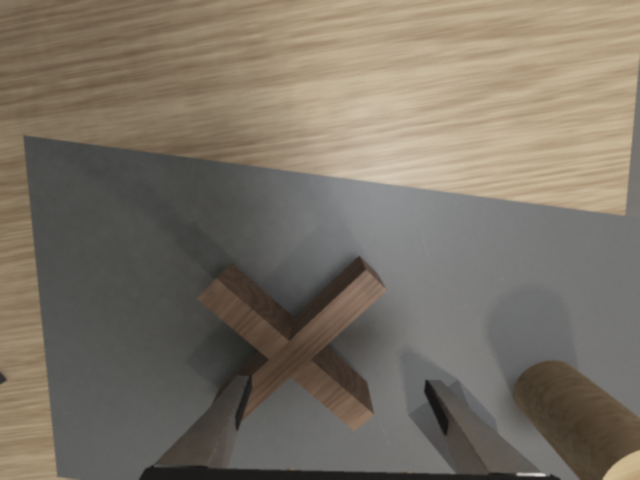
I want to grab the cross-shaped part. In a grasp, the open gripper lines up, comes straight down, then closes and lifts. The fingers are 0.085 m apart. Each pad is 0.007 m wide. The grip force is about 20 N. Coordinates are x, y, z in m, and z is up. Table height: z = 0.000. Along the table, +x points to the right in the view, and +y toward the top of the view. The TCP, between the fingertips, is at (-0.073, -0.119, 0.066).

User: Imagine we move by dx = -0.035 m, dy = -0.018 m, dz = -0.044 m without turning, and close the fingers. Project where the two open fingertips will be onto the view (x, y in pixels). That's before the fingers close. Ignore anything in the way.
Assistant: (217, 357) and (345, 360)

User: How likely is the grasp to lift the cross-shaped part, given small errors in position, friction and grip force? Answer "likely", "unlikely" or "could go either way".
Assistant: likely

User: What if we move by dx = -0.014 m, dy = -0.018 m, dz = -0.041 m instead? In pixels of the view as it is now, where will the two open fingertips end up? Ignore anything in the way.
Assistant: (247, 360) and (378, 363)

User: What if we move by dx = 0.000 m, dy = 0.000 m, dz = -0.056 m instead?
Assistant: (272, 323) and (395, 325)

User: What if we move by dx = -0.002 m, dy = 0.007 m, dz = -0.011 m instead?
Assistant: (252, 354) and (413, 358)

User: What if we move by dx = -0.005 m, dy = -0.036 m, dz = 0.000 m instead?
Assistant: (246, 441) and (409, 445)

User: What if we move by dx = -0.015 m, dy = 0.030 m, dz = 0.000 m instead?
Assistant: (216, 327) and (396, 331)

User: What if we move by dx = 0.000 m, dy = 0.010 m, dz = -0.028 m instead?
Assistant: (263, 332) and (408, 335)

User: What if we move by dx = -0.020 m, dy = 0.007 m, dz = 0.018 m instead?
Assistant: (193, 399) and (393, 403)
